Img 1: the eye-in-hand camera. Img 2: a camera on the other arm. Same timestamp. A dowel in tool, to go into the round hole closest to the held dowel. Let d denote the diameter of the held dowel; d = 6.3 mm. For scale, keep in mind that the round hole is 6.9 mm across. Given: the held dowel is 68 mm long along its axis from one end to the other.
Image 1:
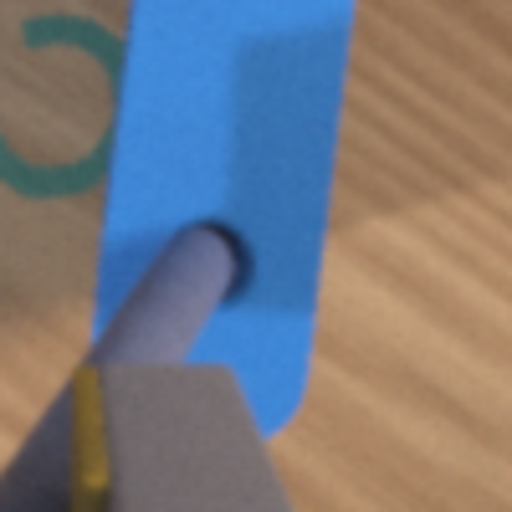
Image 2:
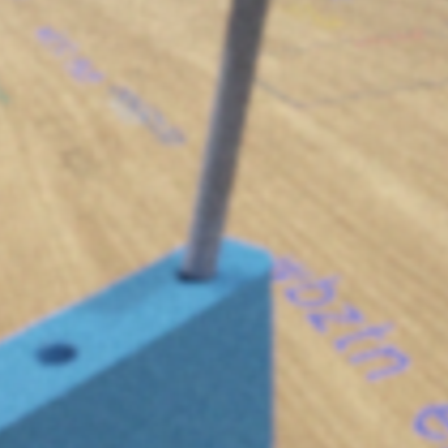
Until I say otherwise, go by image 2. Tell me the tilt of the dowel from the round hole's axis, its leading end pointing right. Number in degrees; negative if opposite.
-11.9

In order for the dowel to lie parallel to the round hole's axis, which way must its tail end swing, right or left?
Left

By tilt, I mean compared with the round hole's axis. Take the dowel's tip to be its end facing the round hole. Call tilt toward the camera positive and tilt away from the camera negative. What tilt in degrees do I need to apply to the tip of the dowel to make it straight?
+4.5°

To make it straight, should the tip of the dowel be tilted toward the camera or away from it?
The tip should be tilted 4.5° toward the camera.
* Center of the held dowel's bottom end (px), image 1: [196, 264]
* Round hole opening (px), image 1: [208, 265]
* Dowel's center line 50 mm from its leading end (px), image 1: [45, 497]
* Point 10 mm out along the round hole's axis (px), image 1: [211, 295]
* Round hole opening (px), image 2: [196, 273]
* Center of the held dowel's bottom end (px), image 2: [199, 267]
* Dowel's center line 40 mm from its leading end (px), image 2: [240, 54]
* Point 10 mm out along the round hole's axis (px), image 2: [193, 222]
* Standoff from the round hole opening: 2 mm
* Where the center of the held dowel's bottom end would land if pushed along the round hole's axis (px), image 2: [200, 276]
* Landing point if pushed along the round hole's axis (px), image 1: [195, 259]

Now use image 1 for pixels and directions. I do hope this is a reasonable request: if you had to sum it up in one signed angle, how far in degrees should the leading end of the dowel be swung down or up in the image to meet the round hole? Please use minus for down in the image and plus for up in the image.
-3.3°

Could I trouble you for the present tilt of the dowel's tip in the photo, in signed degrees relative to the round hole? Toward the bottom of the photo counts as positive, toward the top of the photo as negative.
-3.3°
